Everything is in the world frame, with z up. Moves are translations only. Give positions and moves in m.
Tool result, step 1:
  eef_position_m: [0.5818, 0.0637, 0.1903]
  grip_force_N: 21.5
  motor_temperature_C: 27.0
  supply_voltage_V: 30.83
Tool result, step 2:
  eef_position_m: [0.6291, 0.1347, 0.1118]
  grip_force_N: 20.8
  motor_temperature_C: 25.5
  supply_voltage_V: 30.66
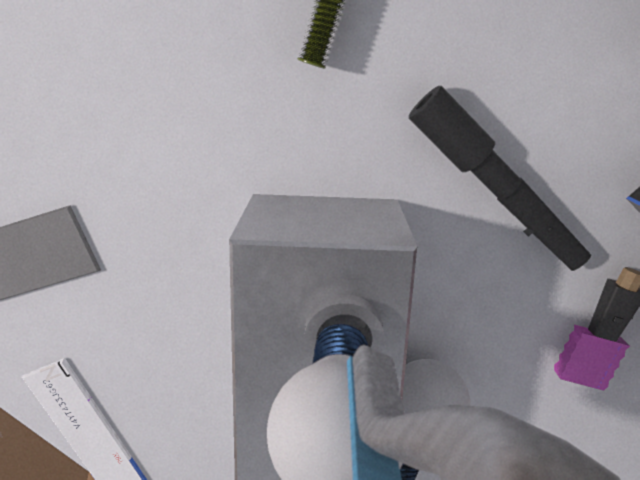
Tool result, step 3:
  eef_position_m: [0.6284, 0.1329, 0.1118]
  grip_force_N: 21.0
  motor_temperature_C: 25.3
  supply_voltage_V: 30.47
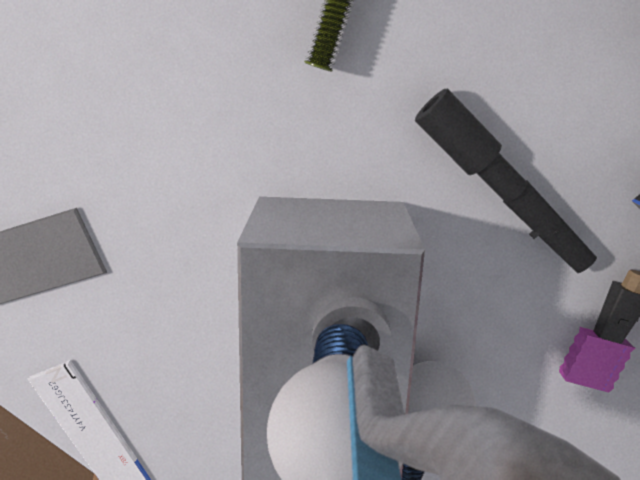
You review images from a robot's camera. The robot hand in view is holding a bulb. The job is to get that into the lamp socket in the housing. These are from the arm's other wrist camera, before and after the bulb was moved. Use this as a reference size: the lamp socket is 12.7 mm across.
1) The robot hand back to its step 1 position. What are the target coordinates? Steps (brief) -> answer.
Now at [0.6284, 0.1329, 0.1118]
Move by [-0.0466, -0.0692, 0.0785]
x: 0.6284 - 0.0466 = 0.5818
y: 0.1329 - 0.0692 = 0.0637
z: 0.1118 + 0.0785 = 0.1903
Final answer: [0.5818, 0.0637, 0.1903]
